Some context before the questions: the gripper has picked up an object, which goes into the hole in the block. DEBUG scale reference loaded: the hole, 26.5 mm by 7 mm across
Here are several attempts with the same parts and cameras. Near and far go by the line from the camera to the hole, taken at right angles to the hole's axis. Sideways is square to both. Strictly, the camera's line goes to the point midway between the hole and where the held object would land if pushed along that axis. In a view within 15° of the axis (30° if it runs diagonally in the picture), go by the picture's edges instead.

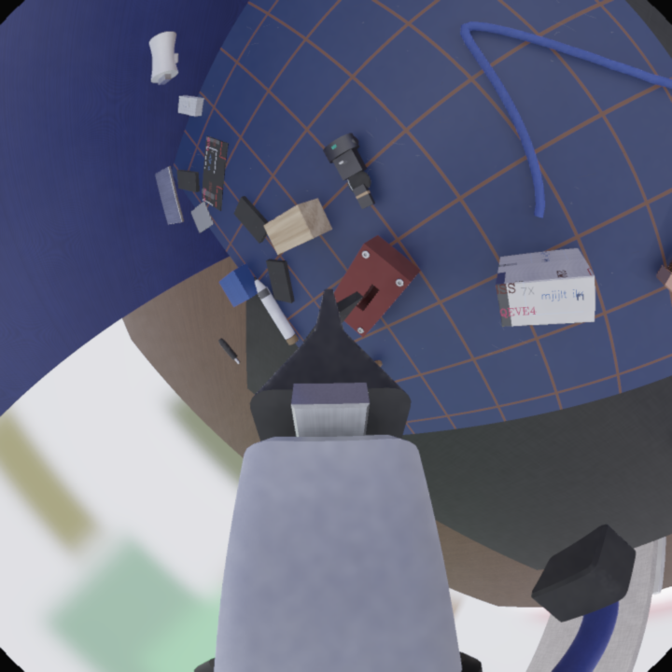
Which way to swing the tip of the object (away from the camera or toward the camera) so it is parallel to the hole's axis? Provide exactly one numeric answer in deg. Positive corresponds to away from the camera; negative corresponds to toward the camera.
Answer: -20
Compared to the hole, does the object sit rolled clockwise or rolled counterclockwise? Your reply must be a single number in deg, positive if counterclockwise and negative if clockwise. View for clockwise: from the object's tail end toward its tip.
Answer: 0
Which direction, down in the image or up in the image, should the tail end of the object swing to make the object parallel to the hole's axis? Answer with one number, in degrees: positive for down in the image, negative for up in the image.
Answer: 3
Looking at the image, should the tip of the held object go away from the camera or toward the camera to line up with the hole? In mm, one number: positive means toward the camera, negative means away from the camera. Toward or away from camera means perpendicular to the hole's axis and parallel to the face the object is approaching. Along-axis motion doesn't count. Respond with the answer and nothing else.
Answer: -10.0
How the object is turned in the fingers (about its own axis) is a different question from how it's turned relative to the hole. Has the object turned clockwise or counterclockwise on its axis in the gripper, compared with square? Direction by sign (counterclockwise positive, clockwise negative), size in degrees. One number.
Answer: -31
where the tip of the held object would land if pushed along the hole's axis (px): (371, 287)
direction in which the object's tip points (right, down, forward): [0.38, -0.32, 0.87]

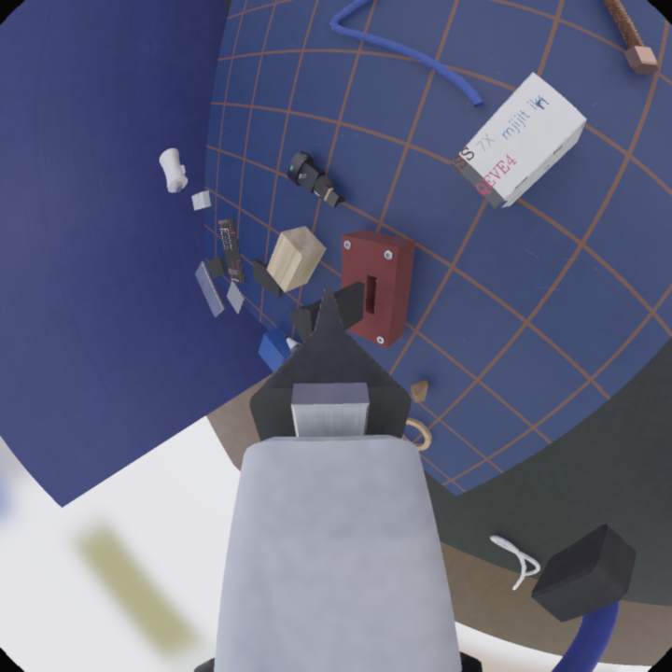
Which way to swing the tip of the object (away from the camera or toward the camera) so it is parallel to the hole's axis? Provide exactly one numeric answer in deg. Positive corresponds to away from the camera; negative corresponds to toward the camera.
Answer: 0
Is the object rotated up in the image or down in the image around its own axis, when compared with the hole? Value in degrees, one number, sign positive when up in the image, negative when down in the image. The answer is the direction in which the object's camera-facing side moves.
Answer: 0
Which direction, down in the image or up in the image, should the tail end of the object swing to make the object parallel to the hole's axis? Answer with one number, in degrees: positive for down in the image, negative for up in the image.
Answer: 0
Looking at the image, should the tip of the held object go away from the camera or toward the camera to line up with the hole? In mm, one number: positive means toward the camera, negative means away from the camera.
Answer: 0.0
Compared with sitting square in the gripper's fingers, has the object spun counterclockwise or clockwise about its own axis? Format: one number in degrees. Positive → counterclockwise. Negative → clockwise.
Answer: 0
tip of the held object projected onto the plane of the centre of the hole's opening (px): (370, 295)
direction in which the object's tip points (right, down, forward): [0.65, -0.42, 0.63]

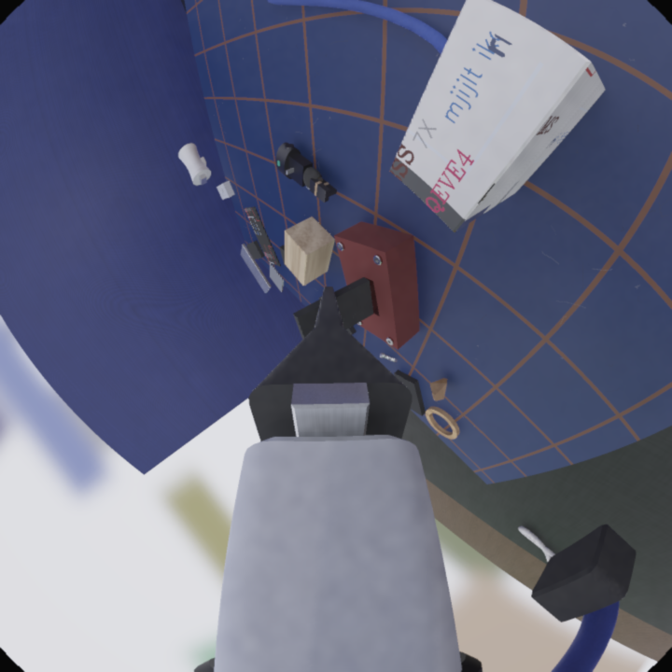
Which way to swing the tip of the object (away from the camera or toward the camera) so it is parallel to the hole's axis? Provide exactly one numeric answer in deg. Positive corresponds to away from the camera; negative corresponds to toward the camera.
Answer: 4
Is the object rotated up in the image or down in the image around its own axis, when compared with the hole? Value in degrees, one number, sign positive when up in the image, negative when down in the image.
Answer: -2
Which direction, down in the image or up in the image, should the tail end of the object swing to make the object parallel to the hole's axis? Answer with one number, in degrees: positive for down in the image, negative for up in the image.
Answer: 6
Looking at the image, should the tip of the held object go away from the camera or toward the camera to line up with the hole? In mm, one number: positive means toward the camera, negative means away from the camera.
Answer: -1.7
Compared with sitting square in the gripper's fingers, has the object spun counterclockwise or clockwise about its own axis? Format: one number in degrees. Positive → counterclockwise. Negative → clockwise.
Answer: -4
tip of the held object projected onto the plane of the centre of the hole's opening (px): (371, 294)
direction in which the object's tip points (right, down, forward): [0.84, -0.48, 0.27]

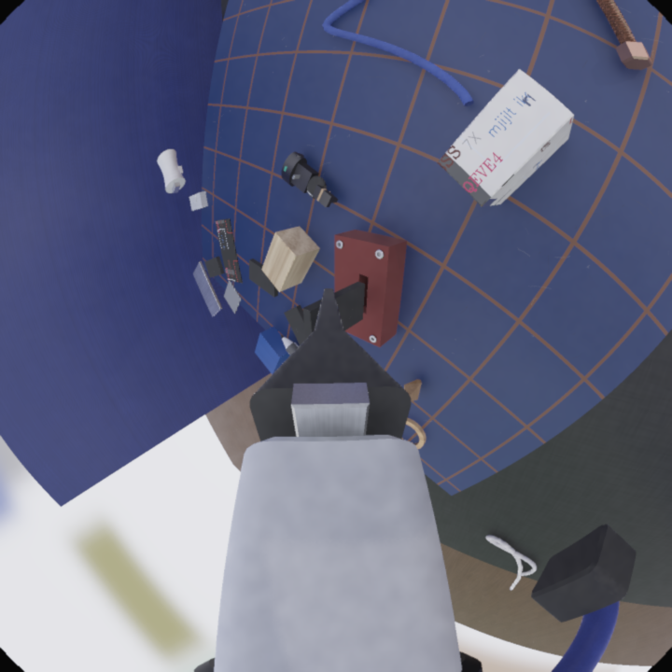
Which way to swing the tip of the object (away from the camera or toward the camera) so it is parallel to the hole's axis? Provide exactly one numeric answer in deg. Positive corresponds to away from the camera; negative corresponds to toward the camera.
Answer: 0
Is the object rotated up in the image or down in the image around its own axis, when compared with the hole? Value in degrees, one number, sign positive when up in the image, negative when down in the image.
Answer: 0
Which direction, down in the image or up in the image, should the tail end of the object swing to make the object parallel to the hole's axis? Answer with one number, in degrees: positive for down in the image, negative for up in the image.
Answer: 0
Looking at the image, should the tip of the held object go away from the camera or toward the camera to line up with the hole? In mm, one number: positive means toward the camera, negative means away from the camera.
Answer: -3.9
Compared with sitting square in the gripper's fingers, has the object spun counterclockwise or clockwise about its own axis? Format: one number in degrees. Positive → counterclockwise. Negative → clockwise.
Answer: 0
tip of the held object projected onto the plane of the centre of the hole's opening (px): (368, 296)
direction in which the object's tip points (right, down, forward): [0.66, -0.42, 0.63]

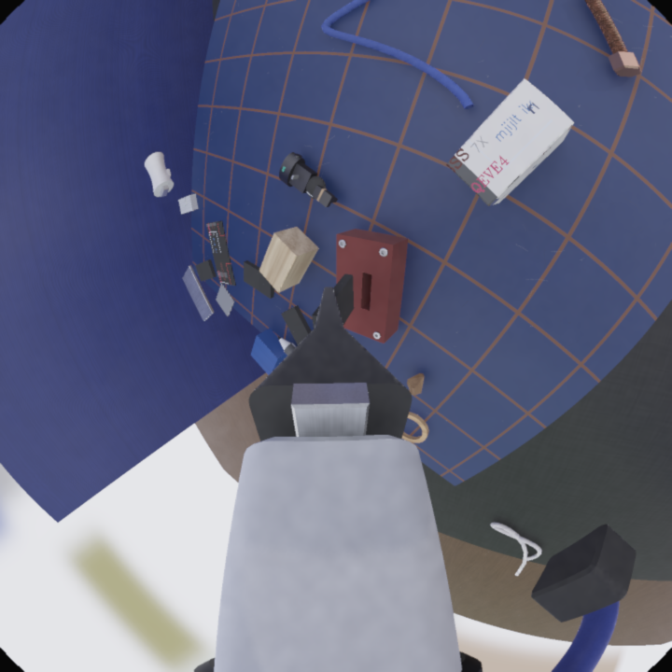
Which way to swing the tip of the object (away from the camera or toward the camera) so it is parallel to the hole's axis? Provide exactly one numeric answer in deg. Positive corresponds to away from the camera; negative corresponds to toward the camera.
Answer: -6
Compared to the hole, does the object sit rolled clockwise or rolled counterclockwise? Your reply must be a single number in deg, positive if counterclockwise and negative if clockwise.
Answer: 0
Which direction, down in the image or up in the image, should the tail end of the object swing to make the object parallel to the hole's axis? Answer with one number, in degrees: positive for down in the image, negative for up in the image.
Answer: -15
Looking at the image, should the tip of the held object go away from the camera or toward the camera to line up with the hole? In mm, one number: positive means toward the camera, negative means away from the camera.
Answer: 0.1
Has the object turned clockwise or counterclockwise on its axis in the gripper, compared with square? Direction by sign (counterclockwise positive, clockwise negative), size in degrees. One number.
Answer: 1
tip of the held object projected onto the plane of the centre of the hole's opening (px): (361, 284)
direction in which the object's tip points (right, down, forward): [0.38, -0.61, 0.69]

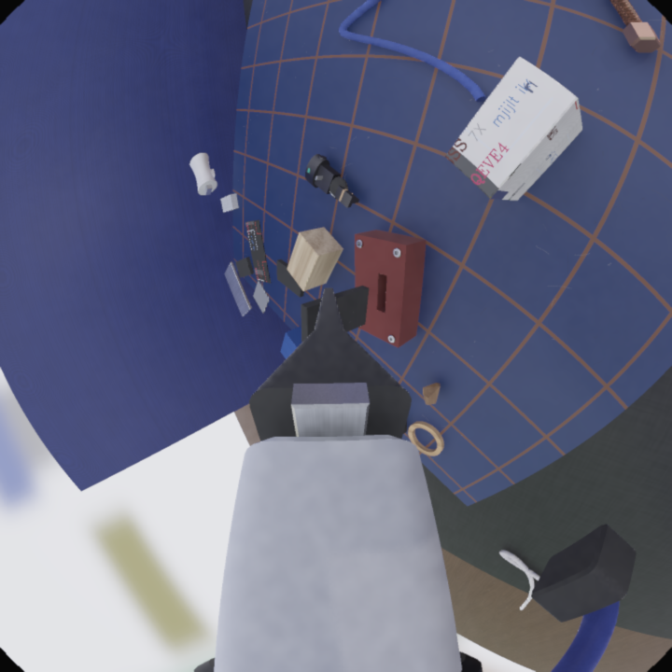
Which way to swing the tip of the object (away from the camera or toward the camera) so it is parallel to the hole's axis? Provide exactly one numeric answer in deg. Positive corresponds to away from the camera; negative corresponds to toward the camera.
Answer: -2
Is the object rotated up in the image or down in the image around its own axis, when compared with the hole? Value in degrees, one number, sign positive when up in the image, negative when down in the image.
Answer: -3
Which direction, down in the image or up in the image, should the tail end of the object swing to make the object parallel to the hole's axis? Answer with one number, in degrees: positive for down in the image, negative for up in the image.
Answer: 3
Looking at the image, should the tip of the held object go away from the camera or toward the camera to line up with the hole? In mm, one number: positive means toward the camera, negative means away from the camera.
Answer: 1.1
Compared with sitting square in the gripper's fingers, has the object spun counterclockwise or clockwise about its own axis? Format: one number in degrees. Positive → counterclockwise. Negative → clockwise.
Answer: 0
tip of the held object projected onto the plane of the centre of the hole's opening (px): (381, 297)
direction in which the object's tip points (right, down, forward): [0.75, -0.32, 0.58]
